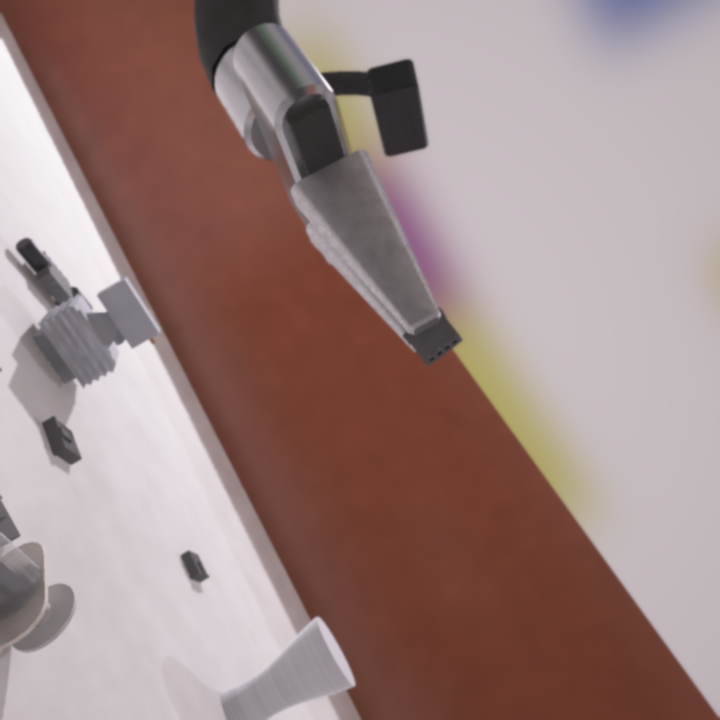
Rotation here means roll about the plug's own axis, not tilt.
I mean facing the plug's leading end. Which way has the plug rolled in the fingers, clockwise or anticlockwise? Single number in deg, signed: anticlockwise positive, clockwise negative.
12

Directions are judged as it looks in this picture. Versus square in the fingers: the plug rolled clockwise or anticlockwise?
Anticlockwise

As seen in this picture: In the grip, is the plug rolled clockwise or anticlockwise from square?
Anticlockwise

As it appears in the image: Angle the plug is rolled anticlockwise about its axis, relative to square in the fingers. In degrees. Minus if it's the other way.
12
